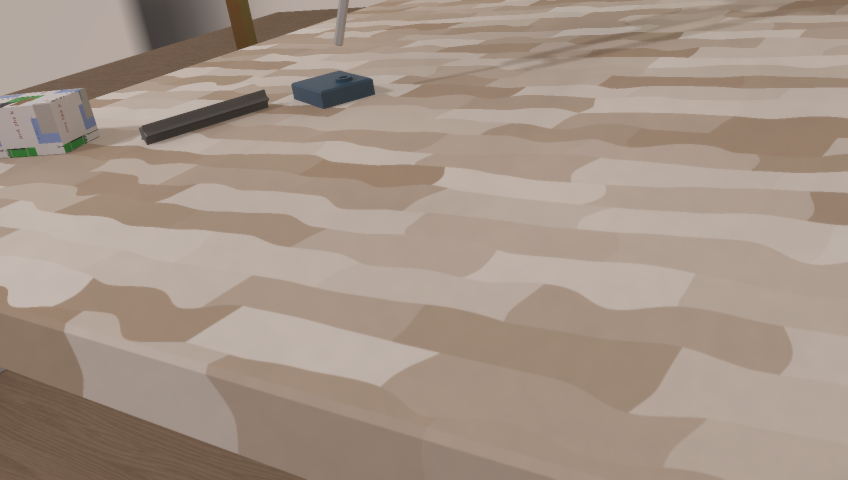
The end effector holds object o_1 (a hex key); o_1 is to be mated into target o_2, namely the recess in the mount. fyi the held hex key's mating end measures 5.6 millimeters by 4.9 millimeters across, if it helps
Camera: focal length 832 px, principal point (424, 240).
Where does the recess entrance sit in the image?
(343, 77)

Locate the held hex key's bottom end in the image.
(338, 44)

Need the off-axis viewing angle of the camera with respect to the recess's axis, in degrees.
78.6

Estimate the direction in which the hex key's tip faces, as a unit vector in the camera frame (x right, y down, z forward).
[-0.17, 0.92, 0.35]

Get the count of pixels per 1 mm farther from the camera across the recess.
0.3

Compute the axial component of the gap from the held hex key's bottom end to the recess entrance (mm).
19.2

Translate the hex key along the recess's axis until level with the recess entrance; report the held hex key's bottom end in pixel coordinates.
(344, 77)

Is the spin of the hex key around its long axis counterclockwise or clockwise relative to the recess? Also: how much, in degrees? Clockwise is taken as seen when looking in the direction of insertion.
Can't tell exactly from this view: probably between 44.0 deg clockwise and 5.0 deg counterclockwise. I'd look again from closer, or from another side.

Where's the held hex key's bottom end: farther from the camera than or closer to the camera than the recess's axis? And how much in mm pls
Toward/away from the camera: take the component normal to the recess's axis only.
Can't tell exactly from this view: probably between 6.0 mm closer and 7.0 mm farther. A closer look or another angle would help.

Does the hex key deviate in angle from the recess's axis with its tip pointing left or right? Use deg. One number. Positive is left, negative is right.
18.3

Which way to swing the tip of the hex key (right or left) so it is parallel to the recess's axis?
Right
